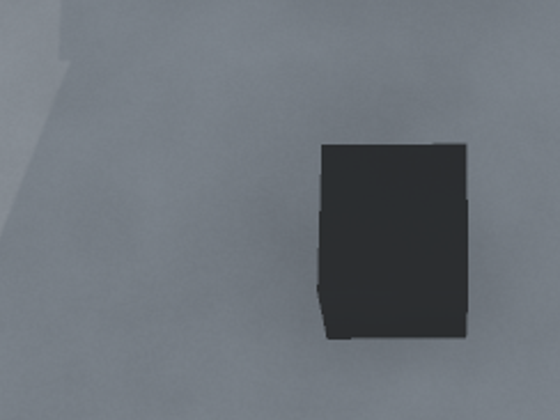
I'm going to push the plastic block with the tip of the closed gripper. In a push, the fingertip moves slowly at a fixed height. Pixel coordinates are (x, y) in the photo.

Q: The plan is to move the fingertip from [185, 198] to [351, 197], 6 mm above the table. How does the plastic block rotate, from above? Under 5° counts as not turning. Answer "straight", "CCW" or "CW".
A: CW
